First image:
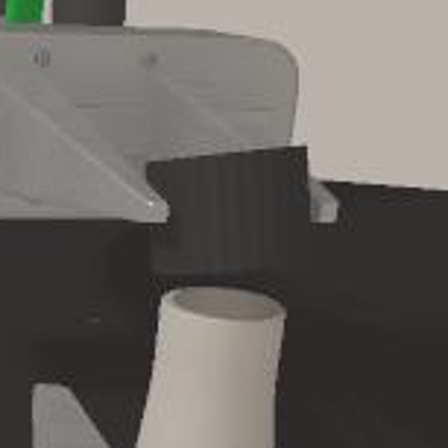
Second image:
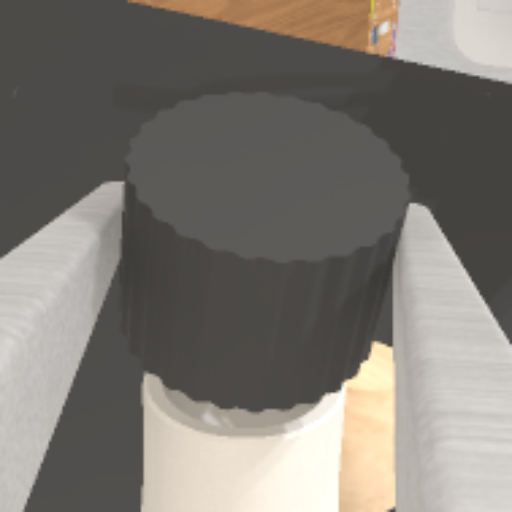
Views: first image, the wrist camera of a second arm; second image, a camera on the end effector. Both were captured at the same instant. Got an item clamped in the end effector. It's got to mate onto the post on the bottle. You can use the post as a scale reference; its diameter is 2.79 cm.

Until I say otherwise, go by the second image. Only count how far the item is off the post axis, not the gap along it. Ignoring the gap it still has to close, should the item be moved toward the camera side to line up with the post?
Yes

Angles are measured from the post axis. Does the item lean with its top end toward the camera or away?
toward

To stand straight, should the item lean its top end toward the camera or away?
away

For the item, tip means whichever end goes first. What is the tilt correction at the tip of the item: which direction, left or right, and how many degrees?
Right, 4.7°

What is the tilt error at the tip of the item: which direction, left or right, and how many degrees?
Left, 4.7°

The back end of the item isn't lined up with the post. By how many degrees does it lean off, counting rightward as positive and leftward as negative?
+4.7°
